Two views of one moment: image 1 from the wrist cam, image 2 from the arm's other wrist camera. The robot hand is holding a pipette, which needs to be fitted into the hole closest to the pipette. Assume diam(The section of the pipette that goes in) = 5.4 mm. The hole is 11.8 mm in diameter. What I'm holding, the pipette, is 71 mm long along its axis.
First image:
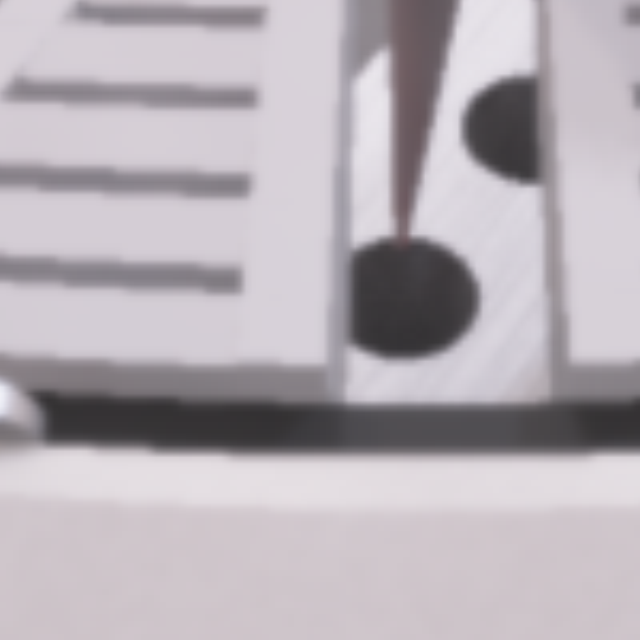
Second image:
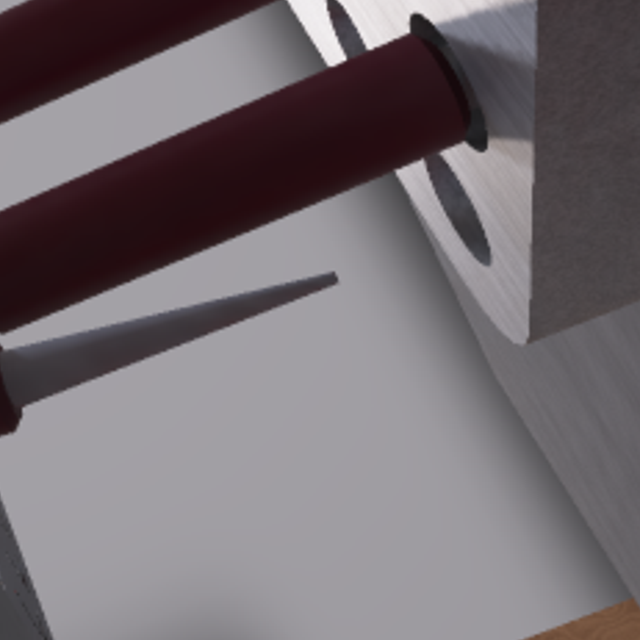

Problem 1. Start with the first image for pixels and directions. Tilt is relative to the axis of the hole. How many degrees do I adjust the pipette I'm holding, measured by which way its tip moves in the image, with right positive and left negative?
3°
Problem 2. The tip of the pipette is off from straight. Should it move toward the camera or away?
away
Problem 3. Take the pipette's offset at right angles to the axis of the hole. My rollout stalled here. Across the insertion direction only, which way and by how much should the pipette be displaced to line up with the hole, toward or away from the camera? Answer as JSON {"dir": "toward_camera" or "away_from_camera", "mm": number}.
{"dir": "away_from_camera", "mm": 3.3}
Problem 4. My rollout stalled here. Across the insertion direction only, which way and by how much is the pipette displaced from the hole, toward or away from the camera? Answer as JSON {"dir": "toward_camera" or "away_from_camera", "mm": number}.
{"dir": "toward_camera", "mm": 3.3}
